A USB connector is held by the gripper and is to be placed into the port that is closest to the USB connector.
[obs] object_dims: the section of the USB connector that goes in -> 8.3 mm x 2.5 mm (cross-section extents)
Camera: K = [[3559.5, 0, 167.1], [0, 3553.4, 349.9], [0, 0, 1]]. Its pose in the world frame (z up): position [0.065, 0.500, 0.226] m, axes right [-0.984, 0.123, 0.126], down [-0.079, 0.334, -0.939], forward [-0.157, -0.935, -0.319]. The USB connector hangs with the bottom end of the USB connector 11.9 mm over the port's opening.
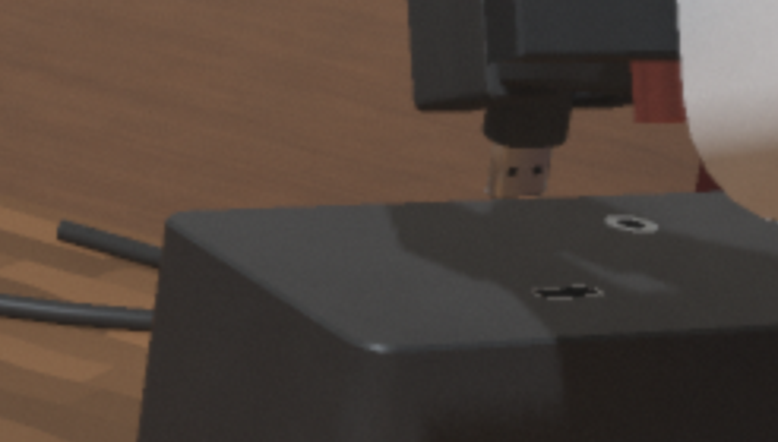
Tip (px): (515, 193)
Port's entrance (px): (567, 292)
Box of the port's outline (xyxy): [535, 287, 599, 297]
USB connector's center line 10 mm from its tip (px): (527, 115)
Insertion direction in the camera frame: [-0.13, 0.94, 0.32]
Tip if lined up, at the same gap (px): (583, 200)
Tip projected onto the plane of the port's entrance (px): (500, 286)
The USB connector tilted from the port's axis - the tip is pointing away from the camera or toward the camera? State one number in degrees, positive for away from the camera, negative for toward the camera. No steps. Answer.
2.3
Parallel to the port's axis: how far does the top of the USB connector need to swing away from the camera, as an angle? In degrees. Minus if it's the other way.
2.3
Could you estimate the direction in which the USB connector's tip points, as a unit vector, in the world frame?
[-0.02, -0.04, -1.00]
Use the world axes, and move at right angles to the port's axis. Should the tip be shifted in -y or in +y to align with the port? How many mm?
0.4 mm +y
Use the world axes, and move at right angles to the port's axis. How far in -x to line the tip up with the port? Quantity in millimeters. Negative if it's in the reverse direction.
8.4
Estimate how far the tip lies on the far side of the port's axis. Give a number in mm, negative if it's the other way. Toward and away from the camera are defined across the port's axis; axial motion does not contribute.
-1.9
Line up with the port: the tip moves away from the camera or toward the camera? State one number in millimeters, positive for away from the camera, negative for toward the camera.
1.9
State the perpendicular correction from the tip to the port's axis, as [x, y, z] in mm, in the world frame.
[-8.4, 0.4, 0.0]
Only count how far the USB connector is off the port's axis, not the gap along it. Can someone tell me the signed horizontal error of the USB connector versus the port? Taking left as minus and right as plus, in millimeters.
-8.2 mm
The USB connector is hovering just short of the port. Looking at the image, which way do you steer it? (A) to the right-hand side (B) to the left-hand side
A
